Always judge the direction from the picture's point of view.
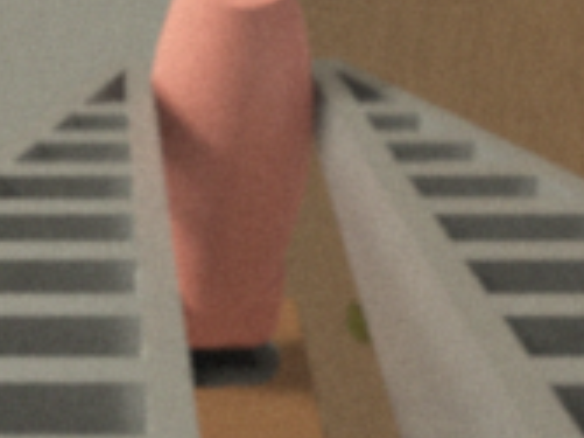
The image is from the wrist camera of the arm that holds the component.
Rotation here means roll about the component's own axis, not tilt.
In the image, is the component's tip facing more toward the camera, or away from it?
away
